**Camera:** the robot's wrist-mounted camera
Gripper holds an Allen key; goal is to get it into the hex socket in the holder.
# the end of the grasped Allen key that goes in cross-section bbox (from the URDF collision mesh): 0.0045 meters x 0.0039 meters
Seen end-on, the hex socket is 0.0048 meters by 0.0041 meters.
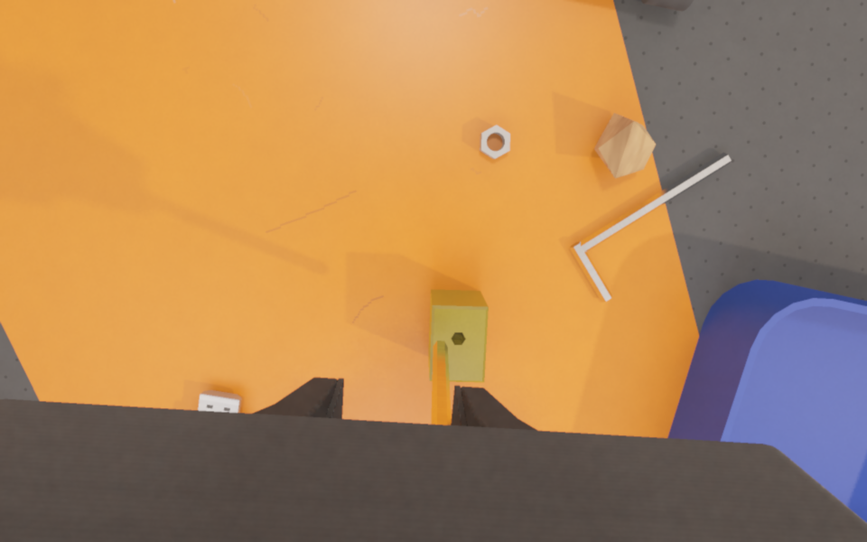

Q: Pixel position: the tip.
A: (440, 346)
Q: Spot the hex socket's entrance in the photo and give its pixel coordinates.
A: (458, 338)
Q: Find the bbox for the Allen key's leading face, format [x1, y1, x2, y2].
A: [433, 340, 447, 352]
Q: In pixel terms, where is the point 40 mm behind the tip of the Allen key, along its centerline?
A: (441, 405)
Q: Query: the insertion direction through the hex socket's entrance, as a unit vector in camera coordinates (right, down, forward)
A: [-0.02, -0.17, 0.98]
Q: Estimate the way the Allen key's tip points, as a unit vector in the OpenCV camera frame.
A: [0.01, -0.20, 0.98]
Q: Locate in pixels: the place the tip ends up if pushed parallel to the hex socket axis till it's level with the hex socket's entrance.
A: (439, 339)
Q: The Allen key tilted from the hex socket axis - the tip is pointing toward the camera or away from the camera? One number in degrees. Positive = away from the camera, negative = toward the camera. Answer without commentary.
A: -1
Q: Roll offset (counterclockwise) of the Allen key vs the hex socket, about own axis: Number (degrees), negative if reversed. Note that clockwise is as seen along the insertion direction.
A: -3
